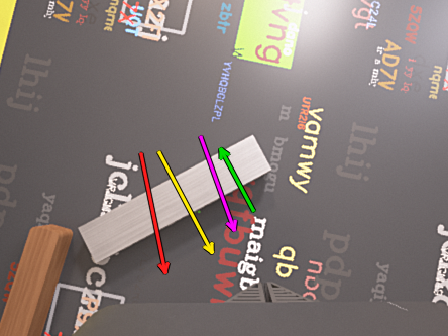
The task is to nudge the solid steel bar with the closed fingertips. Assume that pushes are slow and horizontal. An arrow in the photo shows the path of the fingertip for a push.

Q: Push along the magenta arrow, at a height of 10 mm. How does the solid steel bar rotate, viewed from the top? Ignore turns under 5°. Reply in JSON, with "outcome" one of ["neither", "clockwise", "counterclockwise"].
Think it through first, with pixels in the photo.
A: The push goes from [200, 137] to [234, 229].
In the photo, it goes mostly down.
The center of mass is at [178, 198].
The push's line passes right of the center of mass.
Pushing down, right of the center of mass, turns it clockwise.
Answer: {"outcome": "clockwise"}
